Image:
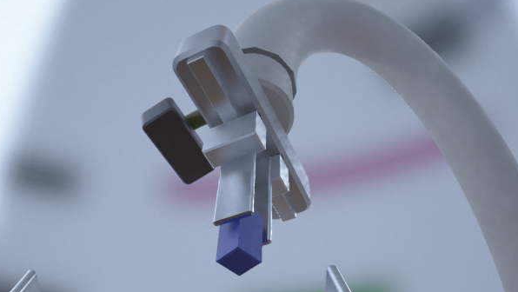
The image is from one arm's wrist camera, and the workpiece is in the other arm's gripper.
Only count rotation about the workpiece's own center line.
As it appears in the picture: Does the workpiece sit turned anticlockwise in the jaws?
Yes
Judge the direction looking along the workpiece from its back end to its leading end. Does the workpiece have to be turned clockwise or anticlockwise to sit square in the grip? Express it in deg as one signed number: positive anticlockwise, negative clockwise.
21.1
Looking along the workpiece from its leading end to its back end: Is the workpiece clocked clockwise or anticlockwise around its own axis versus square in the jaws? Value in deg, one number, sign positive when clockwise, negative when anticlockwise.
-21.1
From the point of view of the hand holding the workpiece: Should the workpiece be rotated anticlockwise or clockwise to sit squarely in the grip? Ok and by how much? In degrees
Anticlockwise, 21.1 degrees
